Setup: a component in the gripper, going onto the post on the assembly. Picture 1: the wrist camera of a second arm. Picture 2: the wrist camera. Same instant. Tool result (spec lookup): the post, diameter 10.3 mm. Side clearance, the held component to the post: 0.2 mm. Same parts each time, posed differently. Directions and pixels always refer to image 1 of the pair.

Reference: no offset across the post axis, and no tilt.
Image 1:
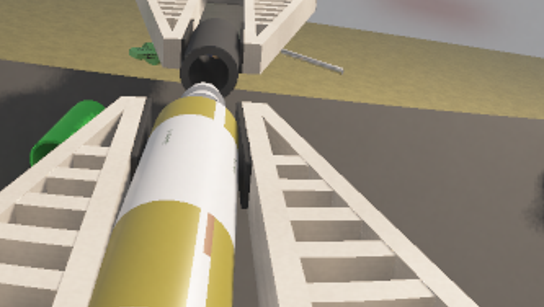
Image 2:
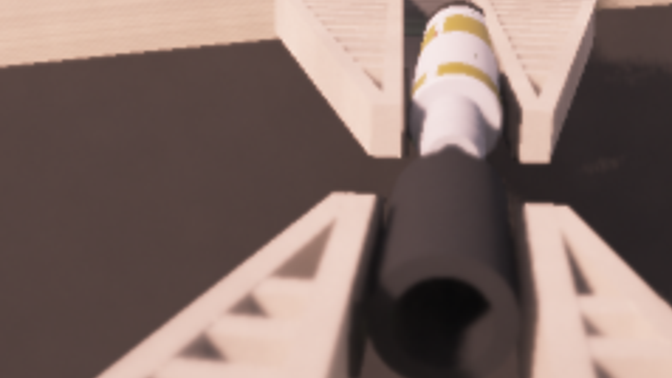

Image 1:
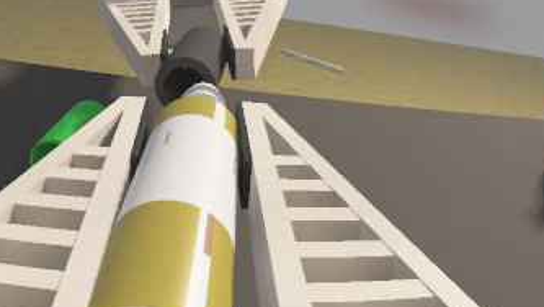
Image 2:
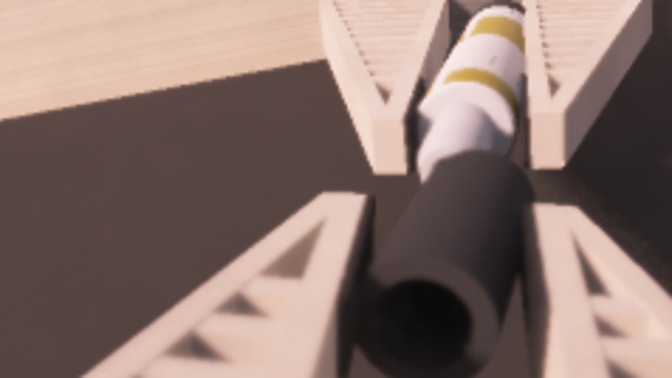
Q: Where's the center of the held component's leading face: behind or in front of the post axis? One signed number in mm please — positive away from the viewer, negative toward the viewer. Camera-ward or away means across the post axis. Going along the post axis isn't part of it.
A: +1.9
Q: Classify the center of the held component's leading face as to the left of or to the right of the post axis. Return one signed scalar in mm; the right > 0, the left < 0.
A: -5.1
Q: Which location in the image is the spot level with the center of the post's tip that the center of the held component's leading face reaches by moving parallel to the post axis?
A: x=180, y=100

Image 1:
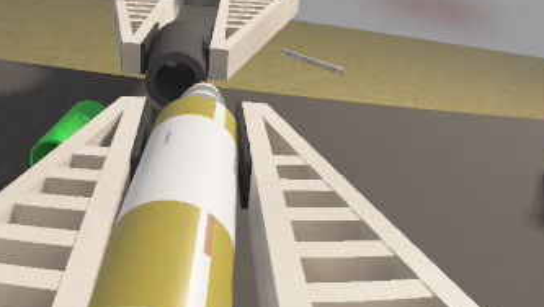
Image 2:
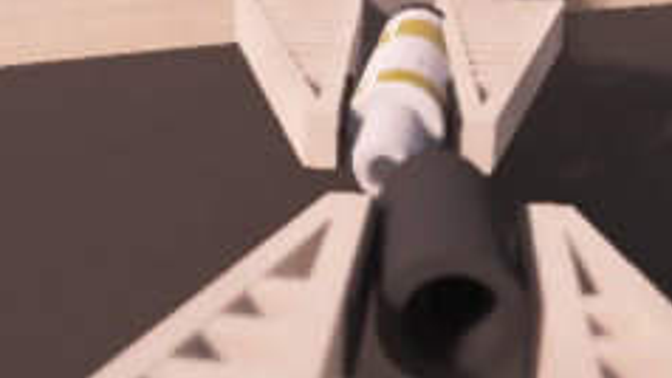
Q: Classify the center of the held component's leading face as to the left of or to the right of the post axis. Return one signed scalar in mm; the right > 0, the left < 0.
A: -7.7
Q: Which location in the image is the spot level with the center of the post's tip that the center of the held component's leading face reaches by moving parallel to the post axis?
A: x=169, y=97
